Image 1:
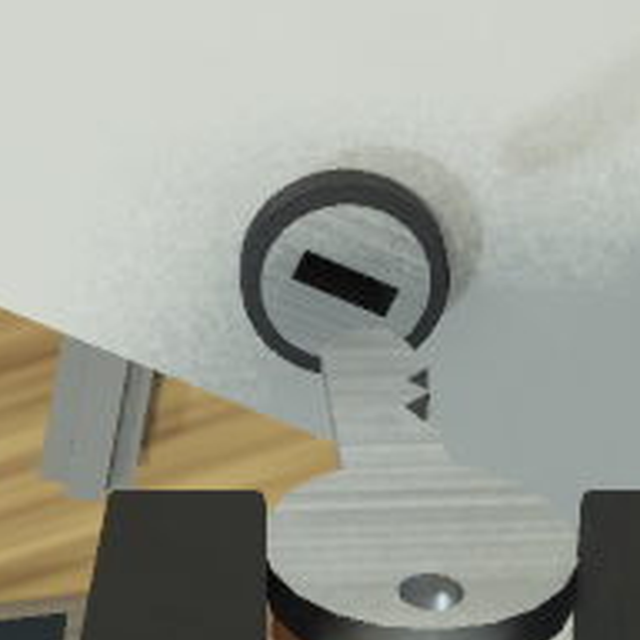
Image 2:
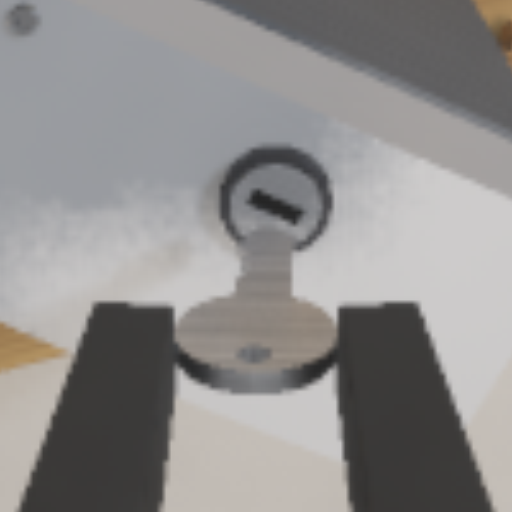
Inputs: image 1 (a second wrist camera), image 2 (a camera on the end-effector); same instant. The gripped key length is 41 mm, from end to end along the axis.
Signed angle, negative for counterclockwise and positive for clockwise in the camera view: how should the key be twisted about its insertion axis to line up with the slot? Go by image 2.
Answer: 25°
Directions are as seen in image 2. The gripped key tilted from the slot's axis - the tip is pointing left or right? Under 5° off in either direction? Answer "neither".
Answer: neither
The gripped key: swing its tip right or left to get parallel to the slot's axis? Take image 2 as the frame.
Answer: left
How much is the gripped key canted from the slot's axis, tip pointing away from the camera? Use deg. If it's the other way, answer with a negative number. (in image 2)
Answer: 0
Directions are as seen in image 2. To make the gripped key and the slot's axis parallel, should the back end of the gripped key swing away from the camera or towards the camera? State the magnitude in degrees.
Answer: 0°
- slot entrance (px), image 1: (345, 283)
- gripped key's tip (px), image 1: (368, 339)
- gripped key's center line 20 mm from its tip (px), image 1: (398, 470)
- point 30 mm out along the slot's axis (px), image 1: (372, 464)
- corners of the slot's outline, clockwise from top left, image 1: (305, 248), (400, 288), (384, 318), (290, 278)
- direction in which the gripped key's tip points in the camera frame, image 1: [-0.05, -0.34, 0.94]
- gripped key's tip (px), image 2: (266, 234)
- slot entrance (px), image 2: (275, 206)
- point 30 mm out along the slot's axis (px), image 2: (273, 300)
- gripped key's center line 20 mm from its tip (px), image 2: (260, 298)
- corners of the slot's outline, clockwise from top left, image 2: (253, 187), (305, 210), (297, 225), (245, 203)
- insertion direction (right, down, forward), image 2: [0.02, -0.29, 0.96]
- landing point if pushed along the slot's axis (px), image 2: (267, 205)
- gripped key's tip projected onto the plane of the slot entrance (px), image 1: (359, 285)
